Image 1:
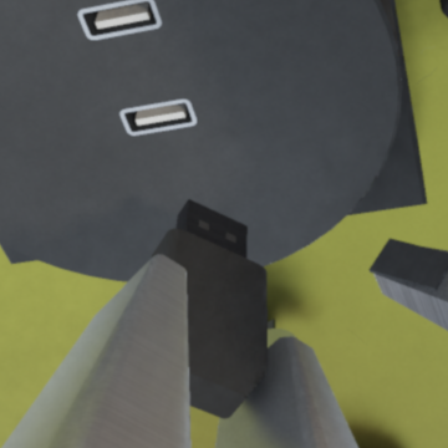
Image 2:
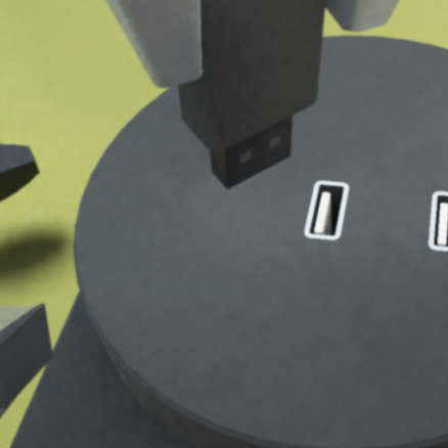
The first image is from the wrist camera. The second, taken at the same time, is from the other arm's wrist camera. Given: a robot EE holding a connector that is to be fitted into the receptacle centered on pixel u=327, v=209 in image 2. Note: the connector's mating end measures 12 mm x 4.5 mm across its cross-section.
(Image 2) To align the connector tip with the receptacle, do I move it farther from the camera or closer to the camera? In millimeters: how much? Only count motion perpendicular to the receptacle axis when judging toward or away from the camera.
6.8 mm farther
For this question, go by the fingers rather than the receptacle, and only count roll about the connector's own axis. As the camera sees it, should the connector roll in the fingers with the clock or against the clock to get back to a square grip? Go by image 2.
with the clock
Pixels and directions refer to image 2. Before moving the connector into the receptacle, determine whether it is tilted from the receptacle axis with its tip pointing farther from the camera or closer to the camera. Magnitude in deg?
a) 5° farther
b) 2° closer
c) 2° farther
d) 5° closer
a
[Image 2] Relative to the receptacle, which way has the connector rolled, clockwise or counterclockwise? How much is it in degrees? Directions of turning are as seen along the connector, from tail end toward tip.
43° clockwise
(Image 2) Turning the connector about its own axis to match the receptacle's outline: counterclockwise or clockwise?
Counterclockwise
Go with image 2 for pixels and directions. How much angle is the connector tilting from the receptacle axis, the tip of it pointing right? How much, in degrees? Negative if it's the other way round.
-6
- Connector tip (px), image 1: (212, 220)
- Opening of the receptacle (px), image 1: (158, 117)
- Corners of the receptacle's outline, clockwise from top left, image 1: (123, 112), (186, 102), (193, 122), (131, 132)
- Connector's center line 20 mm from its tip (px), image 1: (207, 295)
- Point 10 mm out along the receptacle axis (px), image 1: (151, 151)
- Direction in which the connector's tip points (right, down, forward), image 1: [0.00, -0.55, 0.84]
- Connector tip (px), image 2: (251, 164)
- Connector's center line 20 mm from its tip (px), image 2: (250, 67)
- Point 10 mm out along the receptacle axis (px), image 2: (325, 171)
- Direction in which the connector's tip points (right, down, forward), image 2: [-0.11, 0.55, 0.83]
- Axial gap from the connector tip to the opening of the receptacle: 20.1 mm
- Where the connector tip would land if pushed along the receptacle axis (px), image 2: (264, 244)
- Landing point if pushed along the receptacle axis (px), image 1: (220, 148)
